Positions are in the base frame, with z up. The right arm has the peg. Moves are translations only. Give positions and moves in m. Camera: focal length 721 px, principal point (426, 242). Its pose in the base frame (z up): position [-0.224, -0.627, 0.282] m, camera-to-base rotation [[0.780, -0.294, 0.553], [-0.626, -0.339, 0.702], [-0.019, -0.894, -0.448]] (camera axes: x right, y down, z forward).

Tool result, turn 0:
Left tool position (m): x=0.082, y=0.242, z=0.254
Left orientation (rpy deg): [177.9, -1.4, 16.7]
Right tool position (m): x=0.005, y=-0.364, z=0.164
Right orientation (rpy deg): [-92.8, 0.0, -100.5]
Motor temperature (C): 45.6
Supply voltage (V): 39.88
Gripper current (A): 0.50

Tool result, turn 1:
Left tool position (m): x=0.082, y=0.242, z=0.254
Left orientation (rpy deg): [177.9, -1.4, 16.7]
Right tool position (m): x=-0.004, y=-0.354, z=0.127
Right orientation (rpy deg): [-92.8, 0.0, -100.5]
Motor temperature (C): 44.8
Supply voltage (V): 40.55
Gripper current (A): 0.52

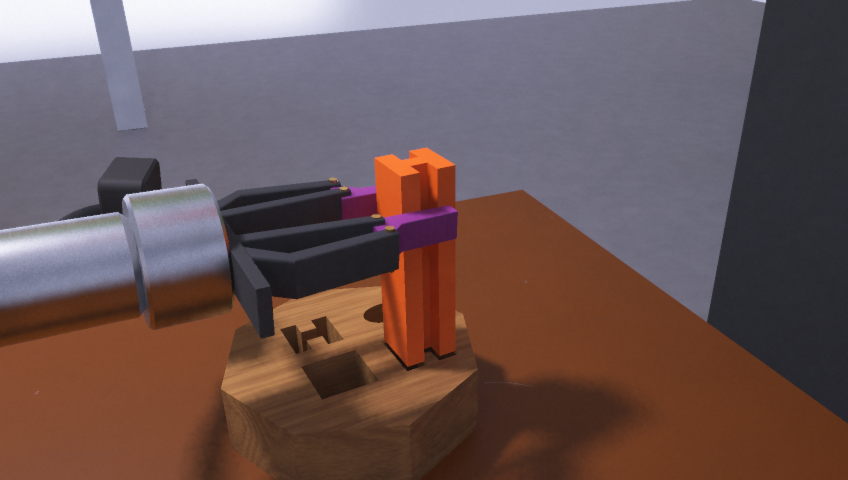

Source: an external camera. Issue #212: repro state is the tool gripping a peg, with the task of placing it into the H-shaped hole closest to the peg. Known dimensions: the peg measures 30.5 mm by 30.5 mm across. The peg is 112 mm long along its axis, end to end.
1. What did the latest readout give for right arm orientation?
[-92.8, 0.0, -100.5]
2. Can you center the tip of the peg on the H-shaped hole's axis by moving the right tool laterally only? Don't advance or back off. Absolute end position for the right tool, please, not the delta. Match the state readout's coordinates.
x=-0.004, y=-0.354, z=0.127
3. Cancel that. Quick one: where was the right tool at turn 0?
x=0.005, y=-0.364, z=0.164
